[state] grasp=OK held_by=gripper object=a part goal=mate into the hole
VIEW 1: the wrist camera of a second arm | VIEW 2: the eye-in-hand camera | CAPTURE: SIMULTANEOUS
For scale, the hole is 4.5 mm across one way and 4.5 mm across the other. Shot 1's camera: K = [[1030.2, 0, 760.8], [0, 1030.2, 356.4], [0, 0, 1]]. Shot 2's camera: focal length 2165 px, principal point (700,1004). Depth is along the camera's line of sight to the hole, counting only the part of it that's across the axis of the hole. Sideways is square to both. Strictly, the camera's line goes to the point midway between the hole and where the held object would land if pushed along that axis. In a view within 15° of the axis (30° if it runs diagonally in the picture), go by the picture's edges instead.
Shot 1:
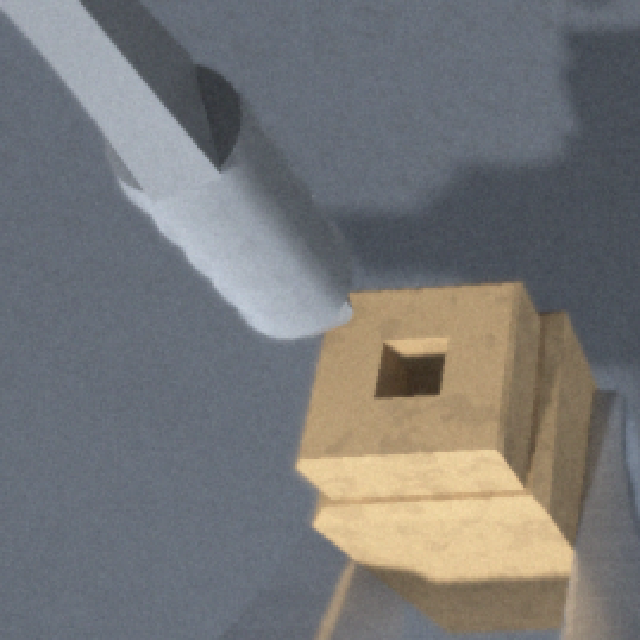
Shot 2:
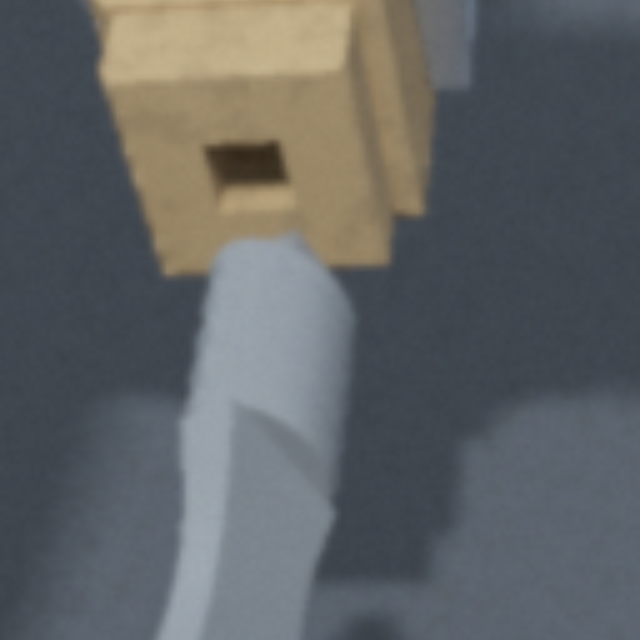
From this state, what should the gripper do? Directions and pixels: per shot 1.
Turn the part 24° clockwise, as seen from its rear end. Move the part 2.2 mm to the right and 2.2 mm toward the viewer. Then slide it straight in.

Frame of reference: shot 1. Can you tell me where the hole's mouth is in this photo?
(411,367)

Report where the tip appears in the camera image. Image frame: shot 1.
(327,316)

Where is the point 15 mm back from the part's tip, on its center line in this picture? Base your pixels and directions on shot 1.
(198,157)

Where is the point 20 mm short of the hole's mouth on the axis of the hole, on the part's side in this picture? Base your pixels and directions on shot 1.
(270,176)

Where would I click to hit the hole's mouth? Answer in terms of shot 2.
(249,176)

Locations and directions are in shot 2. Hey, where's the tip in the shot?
(292,250)

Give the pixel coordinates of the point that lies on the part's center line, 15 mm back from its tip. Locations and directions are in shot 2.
(264,436)

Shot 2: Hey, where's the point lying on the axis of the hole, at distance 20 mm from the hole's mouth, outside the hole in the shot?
(209,415)

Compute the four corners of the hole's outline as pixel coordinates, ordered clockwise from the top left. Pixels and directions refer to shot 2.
(201,144), (279,140), (296,208), (220,211)

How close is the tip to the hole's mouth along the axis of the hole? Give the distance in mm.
6.4 mm

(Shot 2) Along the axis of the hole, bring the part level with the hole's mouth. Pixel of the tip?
(302,178)

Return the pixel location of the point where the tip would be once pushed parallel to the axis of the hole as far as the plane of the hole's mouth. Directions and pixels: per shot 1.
(368,366)
